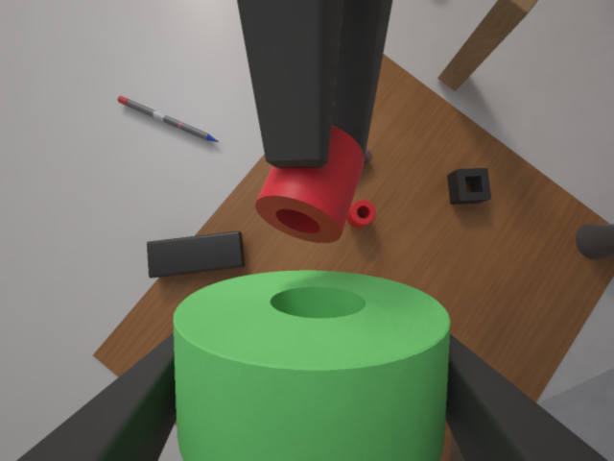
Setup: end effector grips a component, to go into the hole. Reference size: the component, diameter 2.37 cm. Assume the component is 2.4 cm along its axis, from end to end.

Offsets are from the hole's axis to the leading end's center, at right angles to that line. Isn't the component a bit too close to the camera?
No
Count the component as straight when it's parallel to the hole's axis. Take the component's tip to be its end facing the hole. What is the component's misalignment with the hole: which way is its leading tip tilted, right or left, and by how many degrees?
Left, 18 degrees
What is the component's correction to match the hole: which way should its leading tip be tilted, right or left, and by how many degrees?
Right, 18 degrees
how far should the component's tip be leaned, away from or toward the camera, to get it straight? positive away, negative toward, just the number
+28°
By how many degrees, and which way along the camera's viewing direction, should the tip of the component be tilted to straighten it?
28° away from the camera
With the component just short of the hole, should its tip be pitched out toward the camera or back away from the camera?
Back away from the camera
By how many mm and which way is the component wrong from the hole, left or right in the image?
5 mm left
